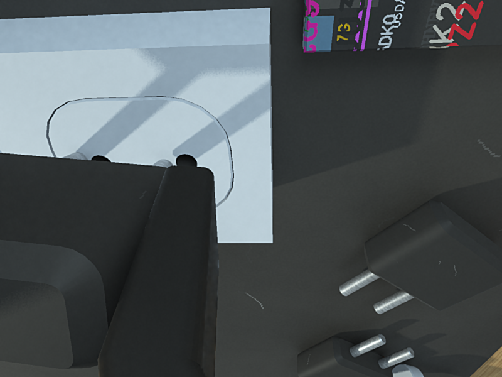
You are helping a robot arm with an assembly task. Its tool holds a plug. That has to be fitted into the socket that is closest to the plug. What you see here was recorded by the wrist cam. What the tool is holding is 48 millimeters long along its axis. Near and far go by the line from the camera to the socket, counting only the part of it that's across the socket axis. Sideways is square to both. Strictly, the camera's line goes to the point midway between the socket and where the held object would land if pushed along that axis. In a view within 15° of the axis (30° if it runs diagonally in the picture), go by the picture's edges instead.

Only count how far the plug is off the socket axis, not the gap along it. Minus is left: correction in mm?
3.8 mm
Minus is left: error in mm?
-3.8 mm
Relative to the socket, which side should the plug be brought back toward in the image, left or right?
Right
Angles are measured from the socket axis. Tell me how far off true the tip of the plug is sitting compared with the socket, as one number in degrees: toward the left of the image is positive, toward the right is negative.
-14°
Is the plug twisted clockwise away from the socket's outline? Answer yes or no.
Yes
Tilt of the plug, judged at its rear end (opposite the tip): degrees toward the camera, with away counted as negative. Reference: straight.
17°
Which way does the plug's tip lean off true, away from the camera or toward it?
Away
